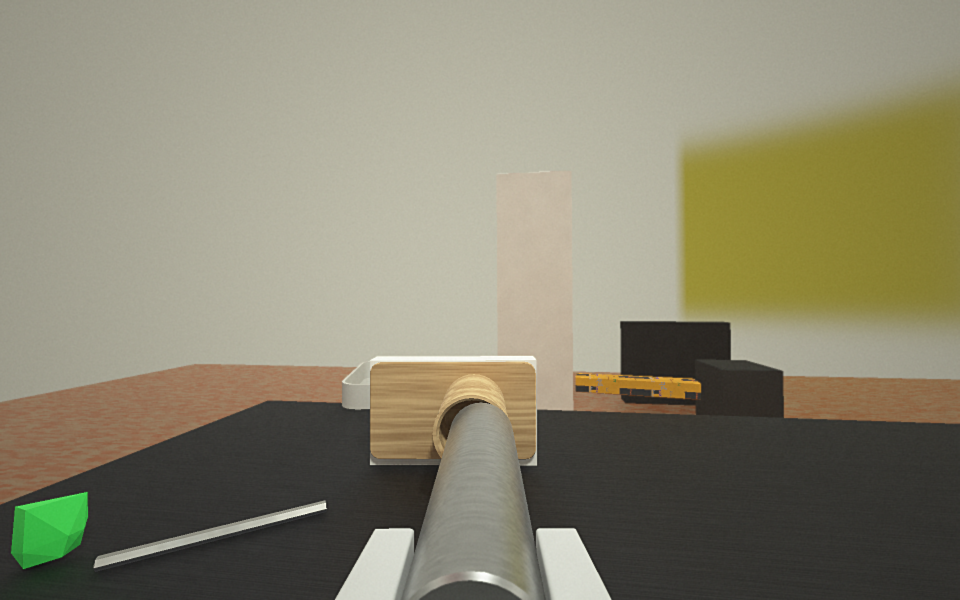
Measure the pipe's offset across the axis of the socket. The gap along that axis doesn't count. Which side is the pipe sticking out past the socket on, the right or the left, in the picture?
right
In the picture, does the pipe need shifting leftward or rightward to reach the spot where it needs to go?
It needs shifting leftward.
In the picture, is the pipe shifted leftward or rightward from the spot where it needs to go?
It's shifted rightward.
